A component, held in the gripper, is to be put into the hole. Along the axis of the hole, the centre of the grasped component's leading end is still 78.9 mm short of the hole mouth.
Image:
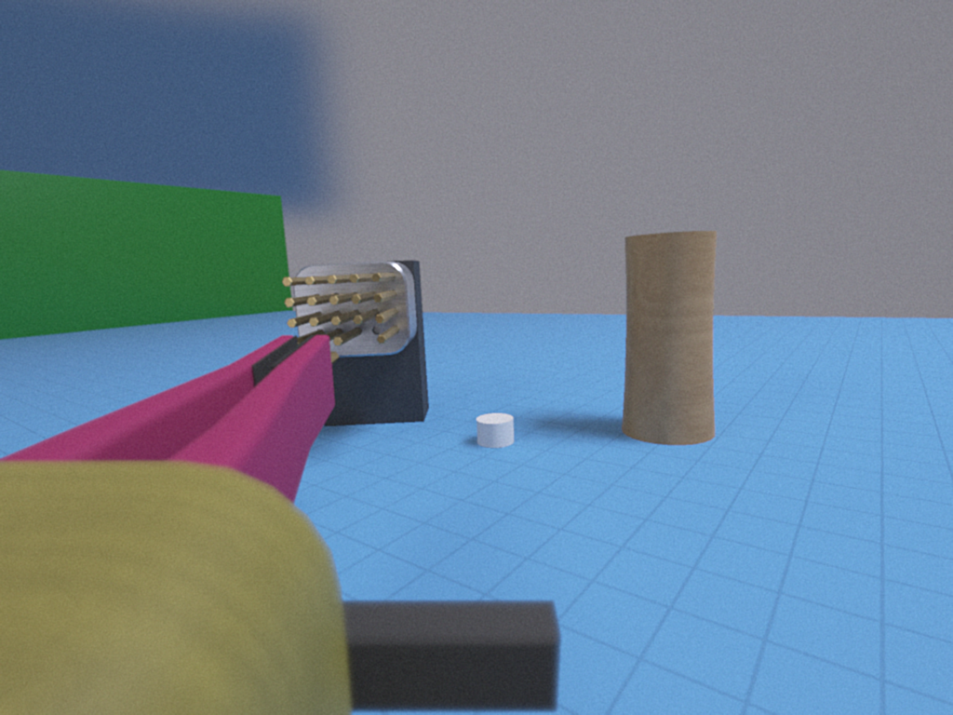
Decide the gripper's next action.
Twist the component 3° counterclockwise, as seen from its tail end. Shift the component 1 mm right. Then push it straight in.
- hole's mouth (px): [376, 330]
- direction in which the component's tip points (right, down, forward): [-0.03, -0.17, 0.99]
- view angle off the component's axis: 16°
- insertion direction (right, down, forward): [0.00, -0.16, 0.99]
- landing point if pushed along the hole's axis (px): [375, 331]
